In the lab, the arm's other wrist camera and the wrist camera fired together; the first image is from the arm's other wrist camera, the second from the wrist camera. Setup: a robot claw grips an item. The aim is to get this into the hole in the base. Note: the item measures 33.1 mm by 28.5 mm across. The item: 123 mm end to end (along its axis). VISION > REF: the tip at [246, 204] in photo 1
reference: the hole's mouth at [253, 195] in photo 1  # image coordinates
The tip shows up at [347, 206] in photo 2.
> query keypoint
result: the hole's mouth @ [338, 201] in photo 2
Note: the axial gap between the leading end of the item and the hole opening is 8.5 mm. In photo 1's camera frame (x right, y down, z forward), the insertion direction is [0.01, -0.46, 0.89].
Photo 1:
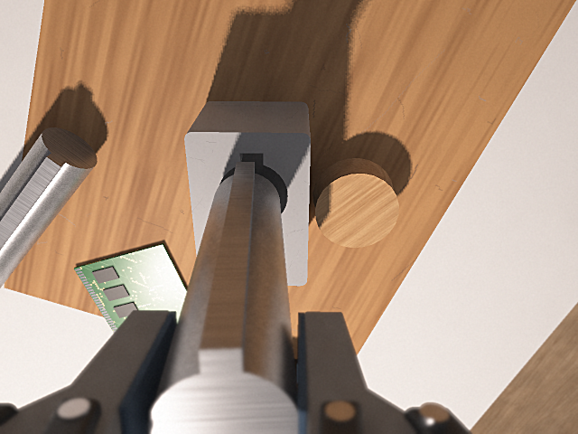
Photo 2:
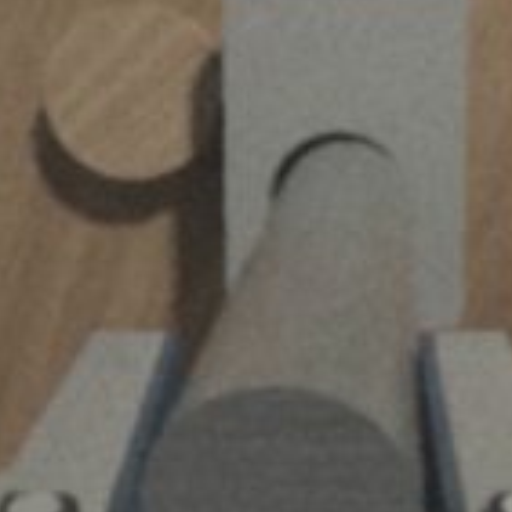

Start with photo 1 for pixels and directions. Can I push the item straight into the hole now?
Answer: Not yet. Tilt the item's rear end 2° left and 7° away from the camera, pivoting on its tip. Move the item 1.9 mm right. Then push it straight in.
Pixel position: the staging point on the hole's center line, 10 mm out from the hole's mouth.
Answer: [251, 206]
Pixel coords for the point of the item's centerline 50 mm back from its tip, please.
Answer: [241, 257]
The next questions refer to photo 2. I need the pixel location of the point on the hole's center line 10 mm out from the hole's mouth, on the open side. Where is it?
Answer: [338, 207]
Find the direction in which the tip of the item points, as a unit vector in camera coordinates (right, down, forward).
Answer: [0.06, -0.25, 0.97]
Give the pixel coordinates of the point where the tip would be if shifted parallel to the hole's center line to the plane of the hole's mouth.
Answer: [346, 201]
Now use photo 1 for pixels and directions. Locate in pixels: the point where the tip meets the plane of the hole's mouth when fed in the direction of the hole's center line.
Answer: [248, 195]
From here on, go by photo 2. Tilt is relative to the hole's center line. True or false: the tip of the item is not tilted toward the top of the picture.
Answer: False
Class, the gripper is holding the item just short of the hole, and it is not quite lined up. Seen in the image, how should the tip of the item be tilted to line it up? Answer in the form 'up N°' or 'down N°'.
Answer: down 6°
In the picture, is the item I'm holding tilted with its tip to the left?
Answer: No
